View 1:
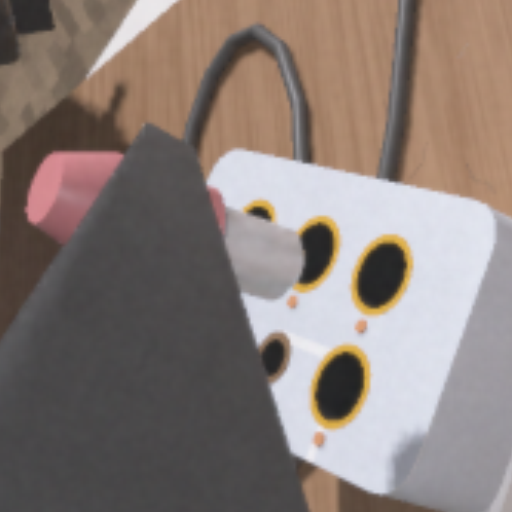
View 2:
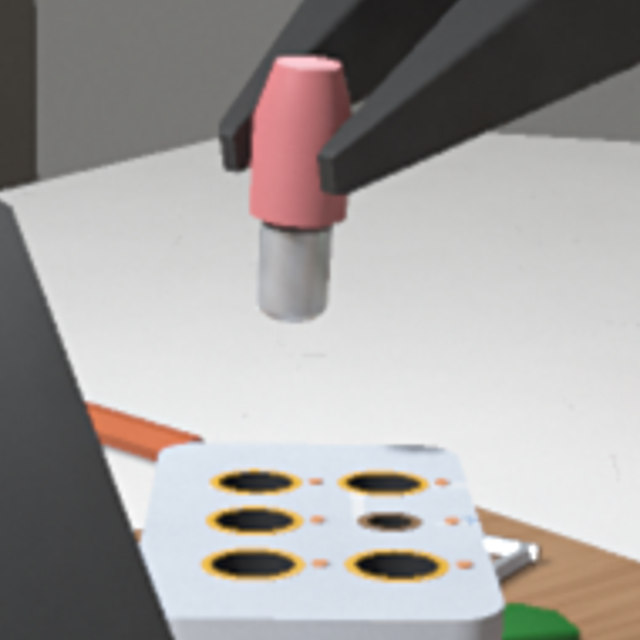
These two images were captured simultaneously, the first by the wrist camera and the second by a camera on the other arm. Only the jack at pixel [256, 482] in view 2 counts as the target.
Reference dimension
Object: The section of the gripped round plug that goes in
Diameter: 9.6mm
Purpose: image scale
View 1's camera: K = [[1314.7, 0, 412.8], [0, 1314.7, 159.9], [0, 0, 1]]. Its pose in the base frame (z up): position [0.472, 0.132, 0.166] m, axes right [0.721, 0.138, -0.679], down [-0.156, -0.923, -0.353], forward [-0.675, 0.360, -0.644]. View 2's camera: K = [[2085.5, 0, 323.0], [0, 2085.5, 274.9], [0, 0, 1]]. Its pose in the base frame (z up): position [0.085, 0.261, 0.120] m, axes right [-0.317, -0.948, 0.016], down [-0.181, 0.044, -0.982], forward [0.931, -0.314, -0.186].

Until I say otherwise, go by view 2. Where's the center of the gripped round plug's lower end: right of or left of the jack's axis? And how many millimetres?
right, 4.3 mm
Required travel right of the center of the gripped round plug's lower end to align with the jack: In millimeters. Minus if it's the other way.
-4.3
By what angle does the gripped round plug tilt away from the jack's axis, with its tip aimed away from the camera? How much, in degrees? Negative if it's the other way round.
5.6
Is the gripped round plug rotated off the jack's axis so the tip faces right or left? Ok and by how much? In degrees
left, 3.1°
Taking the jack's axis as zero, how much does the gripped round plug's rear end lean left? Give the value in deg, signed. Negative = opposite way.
-3.1
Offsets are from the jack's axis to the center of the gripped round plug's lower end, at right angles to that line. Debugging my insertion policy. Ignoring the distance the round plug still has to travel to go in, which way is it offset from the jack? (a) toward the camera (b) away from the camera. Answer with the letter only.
b
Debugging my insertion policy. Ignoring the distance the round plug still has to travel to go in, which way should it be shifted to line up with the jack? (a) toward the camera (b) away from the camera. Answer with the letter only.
a
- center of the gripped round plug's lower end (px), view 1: [288, 267]
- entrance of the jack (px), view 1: [381, 274]
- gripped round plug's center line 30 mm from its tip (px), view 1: [77, 198]
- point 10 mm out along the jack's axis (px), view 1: [330, 253]
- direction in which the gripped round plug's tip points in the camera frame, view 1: [0.76, 0.31, 0.57]
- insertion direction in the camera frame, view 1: [0.68, 0.35, 0.64]
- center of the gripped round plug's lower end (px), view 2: [290, 315]
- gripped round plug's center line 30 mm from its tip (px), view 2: [306, 94]
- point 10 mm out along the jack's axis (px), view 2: [256, 408]
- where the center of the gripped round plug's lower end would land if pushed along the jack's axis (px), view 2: [288, 468]
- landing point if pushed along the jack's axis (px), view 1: [401, 313]
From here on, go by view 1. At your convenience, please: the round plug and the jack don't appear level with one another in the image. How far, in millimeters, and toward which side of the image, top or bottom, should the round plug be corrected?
Toward the top, 3.9 mm
